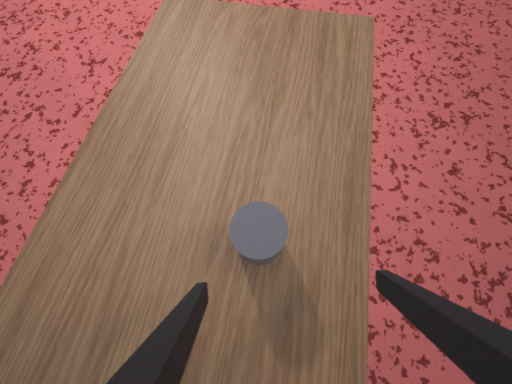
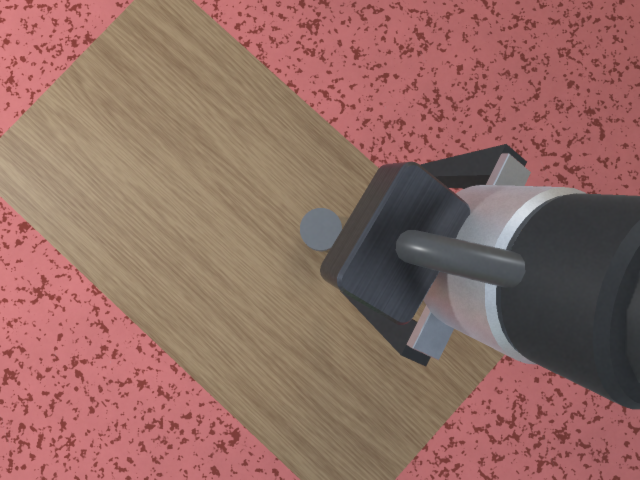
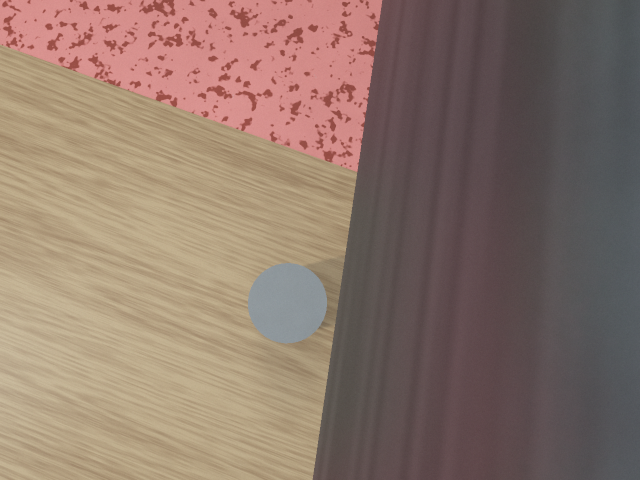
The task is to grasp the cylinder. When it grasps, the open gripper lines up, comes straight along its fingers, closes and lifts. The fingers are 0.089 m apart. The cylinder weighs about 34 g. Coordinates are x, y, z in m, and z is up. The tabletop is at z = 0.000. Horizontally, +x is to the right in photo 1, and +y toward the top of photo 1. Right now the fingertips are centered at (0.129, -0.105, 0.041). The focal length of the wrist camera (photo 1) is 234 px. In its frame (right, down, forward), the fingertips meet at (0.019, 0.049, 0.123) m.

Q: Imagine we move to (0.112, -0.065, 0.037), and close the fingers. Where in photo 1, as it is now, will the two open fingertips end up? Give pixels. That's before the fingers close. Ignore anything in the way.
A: (185, 218) and (331, 209)

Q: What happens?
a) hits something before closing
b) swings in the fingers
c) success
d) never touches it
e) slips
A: c

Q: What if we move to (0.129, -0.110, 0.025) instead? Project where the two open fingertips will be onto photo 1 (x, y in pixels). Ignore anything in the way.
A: (212, 300) and (365, 289)
